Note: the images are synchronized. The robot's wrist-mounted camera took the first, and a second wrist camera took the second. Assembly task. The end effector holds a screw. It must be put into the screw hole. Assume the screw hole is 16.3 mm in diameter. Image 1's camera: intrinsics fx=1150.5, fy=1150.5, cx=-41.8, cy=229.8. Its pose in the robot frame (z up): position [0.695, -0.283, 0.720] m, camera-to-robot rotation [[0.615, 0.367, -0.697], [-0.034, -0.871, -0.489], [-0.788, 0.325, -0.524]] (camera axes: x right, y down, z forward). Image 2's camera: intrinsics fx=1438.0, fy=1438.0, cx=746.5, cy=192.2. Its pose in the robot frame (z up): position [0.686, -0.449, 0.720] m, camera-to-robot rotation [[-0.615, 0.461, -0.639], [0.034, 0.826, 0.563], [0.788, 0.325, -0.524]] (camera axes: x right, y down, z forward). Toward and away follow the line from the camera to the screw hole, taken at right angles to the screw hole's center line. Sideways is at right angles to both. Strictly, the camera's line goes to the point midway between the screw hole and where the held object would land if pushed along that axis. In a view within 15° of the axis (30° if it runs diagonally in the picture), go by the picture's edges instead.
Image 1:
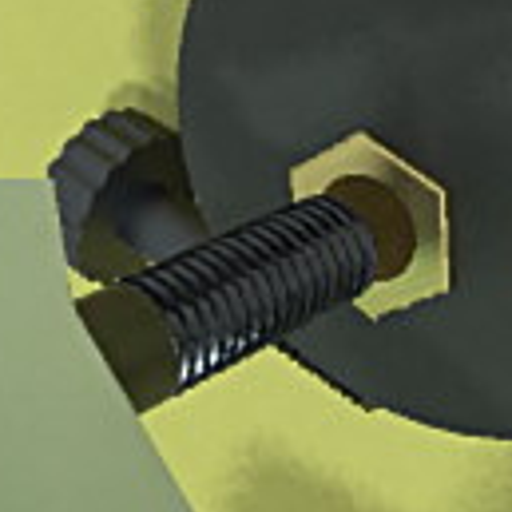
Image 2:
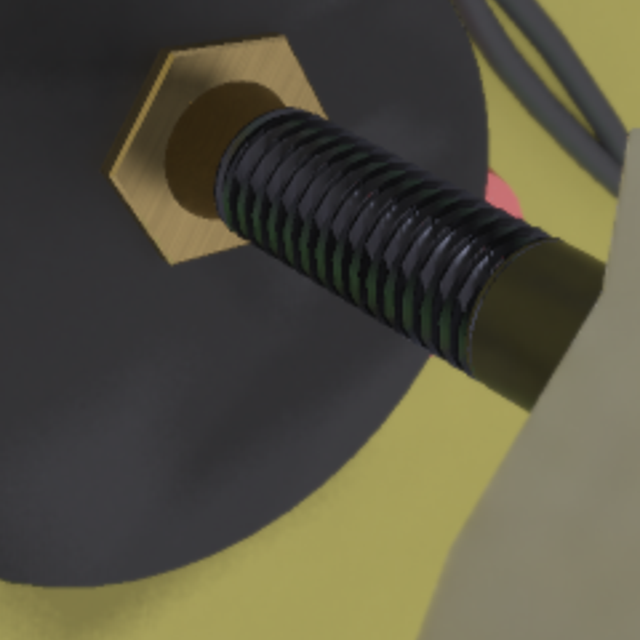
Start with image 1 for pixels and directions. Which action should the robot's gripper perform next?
It's lined up and straight, so guide it straight in.
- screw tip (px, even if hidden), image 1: (330, 247)
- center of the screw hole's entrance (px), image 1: (364, 228)
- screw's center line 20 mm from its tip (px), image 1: (235, 293)
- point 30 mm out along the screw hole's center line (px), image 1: (223, 304)
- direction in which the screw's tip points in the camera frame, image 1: [0.79, -0.29, 0.54]
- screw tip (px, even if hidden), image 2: (273, 172)
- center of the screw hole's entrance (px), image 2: (231, 150)
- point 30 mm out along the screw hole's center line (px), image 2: (410, 243)
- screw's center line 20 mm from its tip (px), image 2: (395, 241)
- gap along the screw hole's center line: 7.7 mm
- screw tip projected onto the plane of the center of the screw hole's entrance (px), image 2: (230, 150)
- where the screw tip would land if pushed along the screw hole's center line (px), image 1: (364, 229)

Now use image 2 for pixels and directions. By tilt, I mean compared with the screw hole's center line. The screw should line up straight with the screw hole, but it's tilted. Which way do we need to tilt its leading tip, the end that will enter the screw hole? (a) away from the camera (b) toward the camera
a

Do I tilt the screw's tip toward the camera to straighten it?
No.
